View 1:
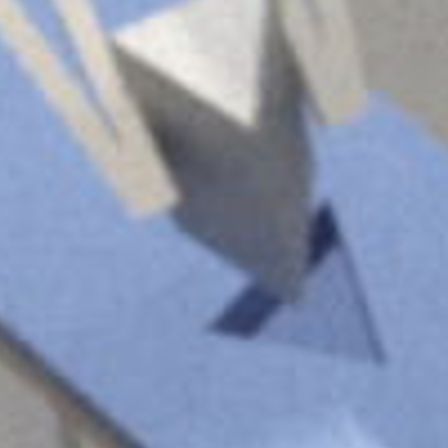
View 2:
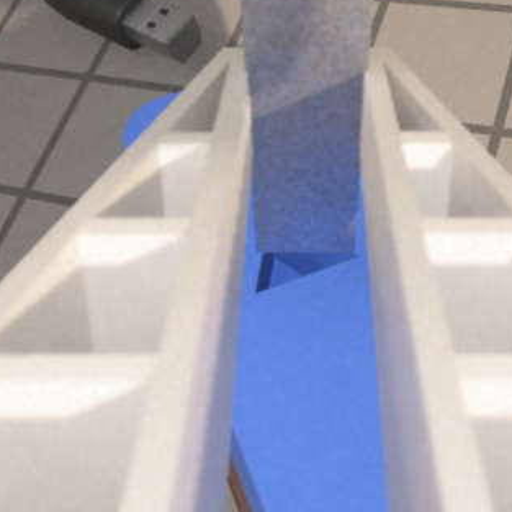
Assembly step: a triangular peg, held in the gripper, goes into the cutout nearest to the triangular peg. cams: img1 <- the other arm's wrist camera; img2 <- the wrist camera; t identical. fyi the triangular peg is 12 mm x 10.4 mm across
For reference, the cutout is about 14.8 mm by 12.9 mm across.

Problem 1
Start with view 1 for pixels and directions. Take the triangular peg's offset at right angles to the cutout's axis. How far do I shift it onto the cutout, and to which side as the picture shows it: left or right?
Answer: 1.9 mm to the right

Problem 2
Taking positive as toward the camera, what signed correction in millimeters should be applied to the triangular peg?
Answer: +3.0 mm

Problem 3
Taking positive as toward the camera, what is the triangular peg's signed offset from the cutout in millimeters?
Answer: -3.0 mm

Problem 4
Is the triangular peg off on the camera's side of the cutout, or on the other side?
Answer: the other side

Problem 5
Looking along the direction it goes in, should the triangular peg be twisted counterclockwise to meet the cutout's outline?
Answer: Yes.

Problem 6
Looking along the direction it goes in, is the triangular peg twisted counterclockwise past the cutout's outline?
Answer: No.
